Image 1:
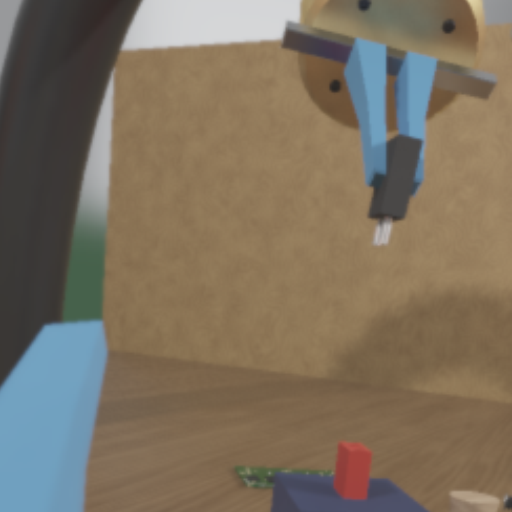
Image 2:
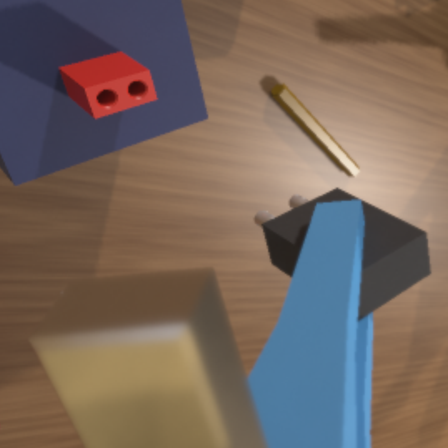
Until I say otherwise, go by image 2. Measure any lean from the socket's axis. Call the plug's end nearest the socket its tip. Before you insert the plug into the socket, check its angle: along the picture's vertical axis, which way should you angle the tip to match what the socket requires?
Up
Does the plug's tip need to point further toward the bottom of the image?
No
